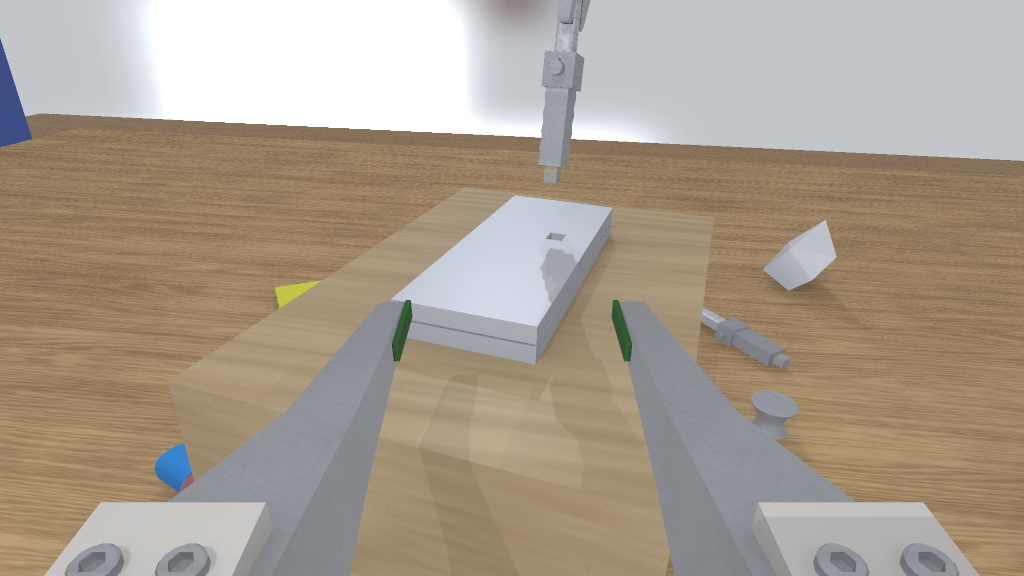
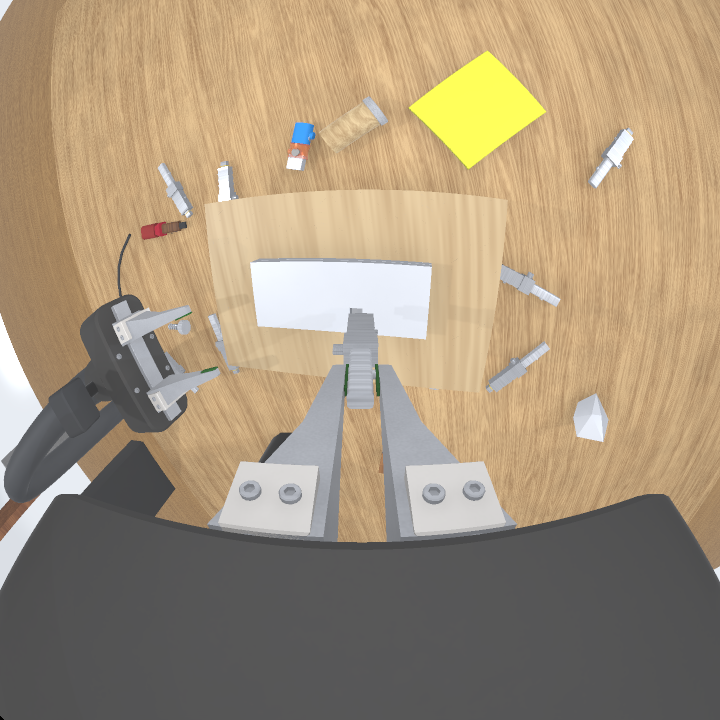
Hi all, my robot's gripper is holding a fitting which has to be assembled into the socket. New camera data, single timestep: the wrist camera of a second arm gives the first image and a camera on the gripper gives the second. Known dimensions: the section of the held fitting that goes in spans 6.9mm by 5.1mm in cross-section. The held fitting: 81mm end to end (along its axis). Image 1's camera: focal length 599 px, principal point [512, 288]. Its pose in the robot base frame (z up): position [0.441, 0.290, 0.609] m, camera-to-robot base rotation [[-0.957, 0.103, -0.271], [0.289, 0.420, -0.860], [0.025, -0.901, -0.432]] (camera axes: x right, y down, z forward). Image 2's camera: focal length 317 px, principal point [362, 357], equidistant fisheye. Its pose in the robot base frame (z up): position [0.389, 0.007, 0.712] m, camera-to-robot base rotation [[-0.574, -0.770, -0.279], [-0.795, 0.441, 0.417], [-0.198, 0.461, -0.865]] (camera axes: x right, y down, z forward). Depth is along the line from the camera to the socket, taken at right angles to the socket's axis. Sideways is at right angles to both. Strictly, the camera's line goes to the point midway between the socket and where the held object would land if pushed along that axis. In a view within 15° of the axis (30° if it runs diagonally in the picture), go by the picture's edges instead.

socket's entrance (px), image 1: [556, 236]
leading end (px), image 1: [551, 182]
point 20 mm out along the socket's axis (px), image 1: [559, 187]
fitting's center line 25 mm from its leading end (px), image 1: [558, 117]
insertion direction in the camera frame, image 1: [-0.03, 0.90, 0.43]
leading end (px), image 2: [361, 317]
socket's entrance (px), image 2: [355, 313]
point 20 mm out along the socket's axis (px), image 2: [348, 324]
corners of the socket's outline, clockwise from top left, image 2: [349, 308], [361, 309], [361, 317], [349, 317]
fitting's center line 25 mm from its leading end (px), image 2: [360, 334]
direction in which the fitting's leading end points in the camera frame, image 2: [0.00, -0.47, 0.88]
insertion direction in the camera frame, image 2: [0.20, -0.46, 0.86]
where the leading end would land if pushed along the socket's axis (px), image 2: [367, 306]
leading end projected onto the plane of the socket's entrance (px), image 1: [549, 228]
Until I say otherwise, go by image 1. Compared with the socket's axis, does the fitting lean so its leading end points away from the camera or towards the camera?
towards
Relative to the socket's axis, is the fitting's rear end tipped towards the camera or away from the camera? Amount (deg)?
11.1° away
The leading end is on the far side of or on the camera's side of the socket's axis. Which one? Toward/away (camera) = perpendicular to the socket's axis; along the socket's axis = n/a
far side
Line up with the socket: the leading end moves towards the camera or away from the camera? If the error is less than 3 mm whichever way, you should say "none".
towards
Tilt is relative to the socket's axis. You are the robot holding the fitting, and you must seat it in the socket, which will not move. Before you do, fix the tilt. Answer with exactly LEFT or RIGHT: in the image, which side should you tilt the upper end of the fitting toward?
LEFT
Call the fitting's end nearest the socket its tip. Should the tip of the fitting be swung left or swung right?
It should be swung right.
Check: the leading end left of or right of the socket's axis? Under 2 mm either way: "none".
left
